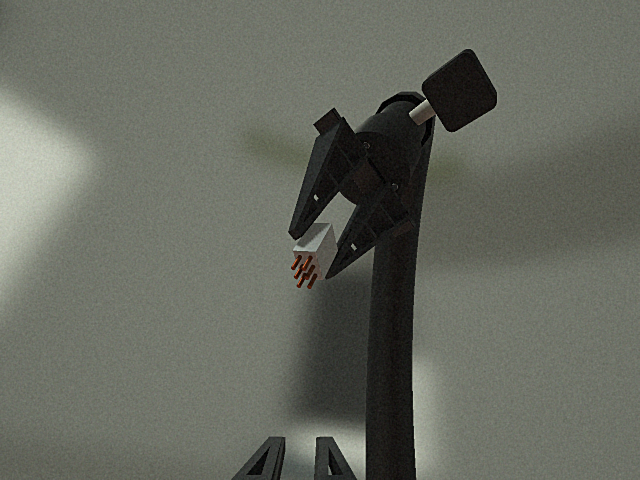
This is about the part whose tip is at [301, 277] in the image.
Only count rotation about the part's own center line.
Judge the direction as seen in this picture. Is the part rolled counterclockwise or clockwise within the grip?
clockwise
